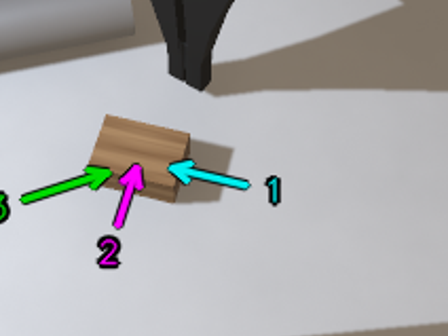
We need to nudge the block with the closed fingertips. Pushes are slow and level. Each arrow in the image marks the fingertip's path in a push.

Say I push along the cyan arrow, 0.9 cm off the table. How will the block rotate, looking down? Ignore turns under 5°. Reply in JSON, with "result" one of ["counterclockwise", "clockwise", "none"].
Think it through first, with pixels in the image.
The push goes from (245, 185) to (172, 168).
In the image, it goes mostly left.
The center of mass is at (140, 159).
The push's line passes through the center of mass.
Pushing left, through the center of mass, slides it with almost no turn.
Answer: {"result": "none"}
